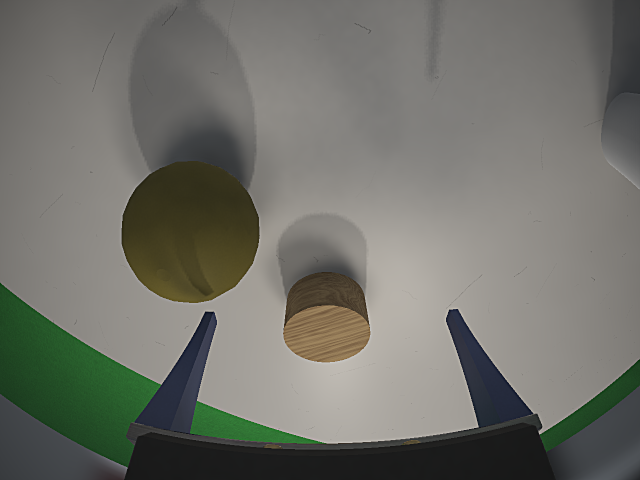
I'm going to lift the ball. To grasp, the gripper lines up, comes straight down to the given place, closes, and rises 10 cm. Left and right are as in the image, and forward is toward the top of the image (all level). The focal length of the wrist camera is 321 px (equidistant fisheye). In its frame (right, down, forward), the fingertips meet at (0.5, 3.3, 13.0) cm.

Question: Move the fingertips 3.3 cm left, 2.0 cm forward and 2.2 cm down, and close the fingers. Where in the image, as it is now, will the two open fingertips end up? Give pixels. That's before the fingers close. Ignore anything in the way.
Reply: (155, 248) and (371, 248)

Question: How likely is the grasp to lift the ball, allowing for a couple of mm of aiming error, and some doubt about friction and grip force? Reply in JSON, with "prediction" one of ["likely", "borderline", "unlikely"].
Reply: {"prediction": "unlikely"}
